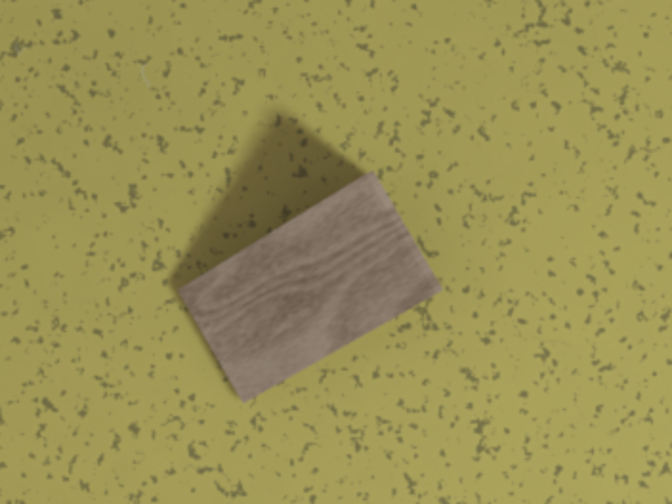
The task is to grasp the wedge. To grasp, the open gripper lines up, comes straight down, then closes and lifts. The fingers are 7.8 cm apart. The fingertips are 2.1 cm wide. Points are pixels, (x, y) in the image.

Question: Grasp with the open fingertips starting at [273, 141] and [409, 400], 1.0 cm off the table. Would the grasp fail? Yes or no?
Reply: No
